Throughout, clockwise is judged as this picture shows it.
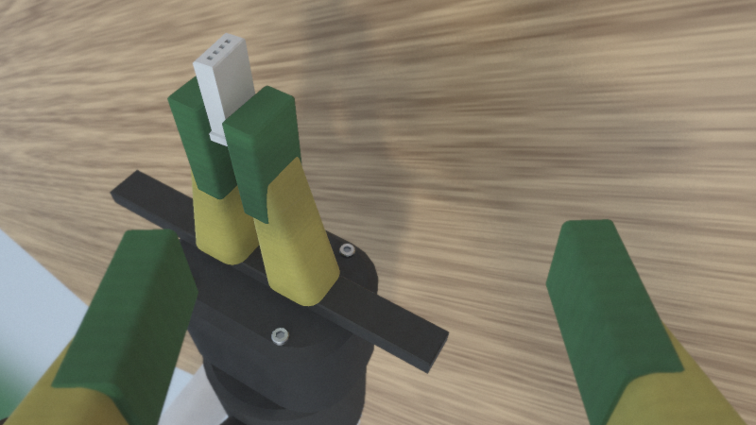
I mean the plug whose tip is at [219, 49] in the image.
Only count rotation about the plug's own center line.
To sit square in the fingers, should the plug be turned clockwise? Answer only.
Yes

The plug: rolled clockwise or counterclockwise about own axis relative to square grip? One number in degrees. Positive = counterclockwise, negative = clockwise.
6
